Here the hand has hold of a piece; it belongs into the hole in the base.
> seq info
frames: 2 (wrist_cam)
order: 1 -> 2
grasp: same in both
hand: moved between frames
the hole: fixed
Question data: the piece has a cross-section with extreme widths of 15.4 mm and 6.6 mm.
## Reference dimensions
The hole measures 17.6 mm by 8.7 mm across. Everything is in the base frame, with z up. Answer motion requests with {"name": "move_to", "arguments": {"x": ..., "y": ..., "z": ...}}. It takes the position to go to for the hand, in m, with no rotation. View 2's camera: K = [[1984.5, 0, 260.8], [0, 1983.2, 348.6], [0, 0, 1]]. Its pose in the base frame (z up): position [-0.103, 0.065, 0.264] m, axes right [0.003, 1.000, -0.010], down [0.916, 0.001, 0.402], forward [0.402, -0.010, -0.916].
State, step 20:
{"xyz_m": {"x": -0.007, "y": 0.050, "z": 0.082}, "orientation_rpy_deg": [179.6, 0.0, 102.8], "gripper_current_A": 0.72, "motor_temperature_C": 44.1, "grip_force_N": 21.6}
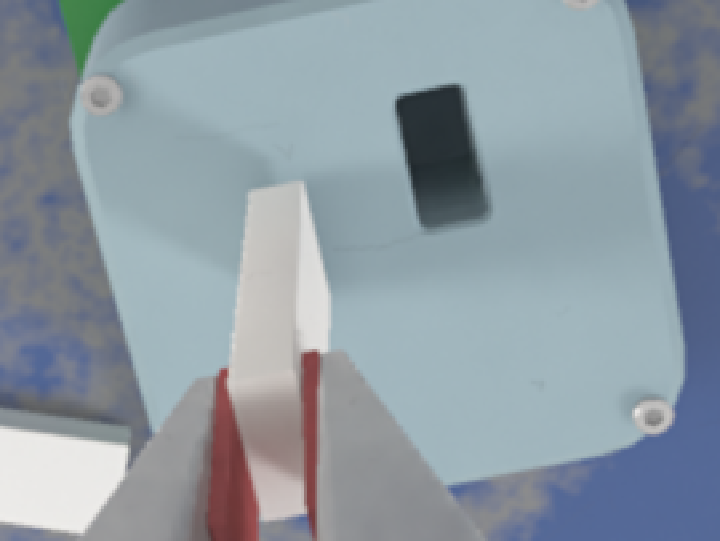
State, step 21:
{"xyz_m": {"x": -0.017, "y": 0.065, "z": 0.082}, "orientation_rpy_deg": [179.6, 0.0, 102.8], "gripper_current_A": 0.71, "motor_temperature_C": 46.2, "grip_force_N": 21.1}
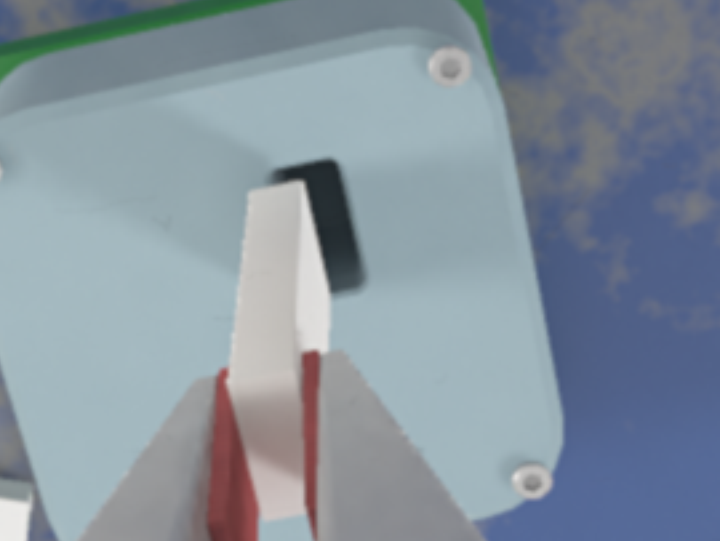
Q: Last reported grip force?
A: 21.1 N

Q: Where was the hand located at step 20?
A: {"x": -0.007, "y": 0.050, "z": 0.082}
